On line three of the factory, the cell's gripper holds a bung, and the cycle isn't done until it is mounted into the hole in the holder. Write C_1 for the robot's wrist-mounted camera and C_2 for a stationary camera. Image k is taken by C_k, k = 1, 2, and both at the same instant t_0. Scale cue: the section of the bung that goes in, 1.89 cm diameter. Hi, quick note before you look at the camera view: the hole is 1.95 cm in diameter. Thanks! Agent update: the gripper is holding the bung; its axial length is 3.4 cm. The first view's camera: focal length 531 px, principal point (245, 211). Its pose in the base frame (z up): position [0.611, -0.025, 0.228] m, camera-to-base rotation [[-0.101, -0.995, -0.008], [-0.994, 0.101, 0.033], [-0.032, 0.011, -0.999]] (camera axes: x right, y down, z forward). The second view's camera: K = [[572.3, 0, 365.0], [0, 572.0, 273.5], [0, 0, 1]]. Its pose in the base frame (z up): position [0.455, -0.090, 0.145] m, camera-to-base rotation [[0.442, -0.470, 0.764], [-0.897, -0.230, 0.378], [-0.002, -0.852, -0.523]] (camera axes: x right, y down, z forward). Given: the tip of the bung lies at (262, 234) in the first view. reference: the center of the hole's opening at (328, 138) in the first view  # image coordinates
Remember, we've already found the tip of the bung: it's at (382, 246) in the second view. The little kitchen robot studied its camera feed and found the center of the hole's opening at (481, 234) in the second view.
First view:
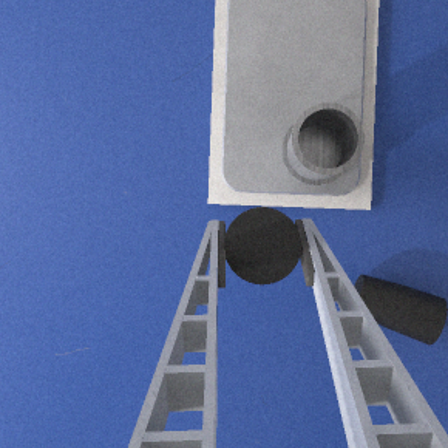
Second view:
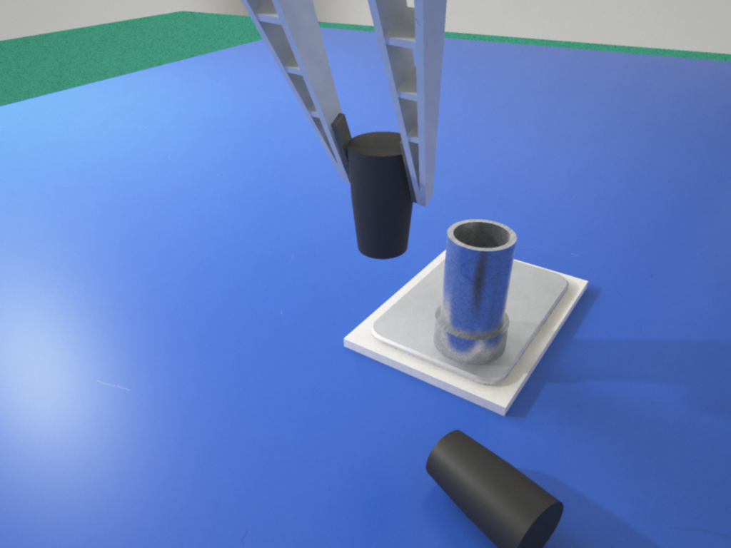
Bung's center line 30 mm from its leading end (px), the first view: (262, 244)
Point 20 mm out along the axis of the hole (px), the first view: (336, 129)
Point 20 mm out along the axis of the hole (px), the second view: (488, 180)
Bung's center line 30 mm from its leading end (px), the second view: (382, 157)
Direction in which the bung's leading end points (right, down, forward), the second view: [0.02, 0.84, 0.55]
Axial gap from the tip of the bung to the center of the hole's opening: 3.6 mm
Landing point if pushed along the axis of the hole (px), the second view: (382, 255)
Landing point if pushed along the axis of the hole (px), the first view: (262, 233)

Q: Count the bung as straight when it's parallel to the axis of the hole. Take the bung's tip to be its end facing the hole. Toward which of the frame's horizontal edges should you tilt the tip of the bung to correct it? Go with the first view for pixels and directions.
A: Toward the bottom edge

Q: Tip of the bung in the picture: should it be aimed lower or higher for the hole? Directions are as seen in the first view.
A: lower

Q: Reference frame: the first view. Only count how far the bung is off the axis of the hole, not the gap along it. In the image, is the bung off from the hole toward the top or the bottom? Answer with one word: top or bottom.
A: bottom

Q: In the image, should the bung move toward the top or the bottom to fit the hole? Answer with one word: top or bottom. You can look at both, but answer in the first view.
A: top

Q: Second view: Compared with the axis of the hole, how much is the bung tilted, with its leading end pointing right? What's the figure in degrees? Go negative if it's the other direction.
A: 1
